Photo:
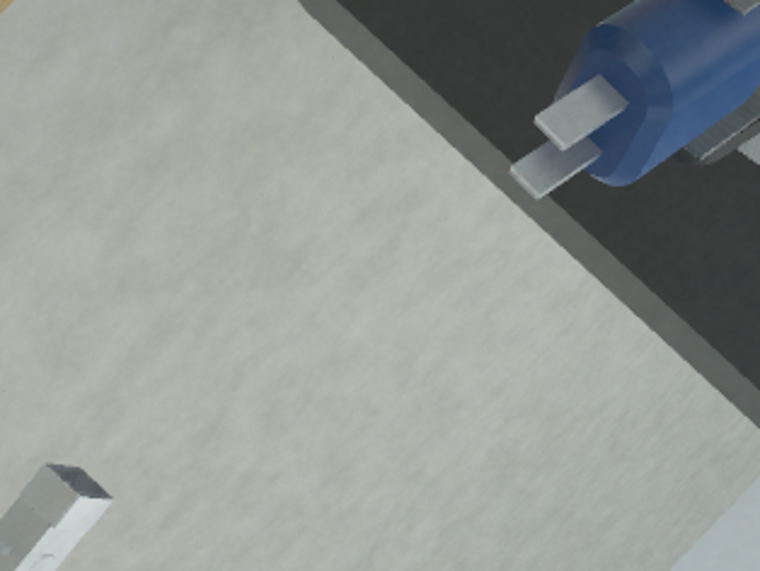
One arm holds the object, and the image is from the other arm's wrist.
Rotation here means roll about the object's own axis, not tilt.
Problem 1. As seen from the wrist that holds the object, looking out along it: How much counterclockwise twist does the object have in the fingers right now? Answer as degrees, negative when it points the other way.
+12

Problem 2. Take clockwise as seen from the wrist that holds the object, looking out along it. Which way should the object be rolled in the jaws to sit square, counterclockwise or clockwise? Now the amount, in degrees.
12 deg clockwise

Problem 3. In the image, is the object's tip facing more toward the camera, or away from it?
toward

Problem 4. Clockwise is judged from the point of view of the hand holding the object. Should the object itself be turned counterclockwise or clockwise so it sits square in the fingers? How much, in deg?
12 deg clockwise
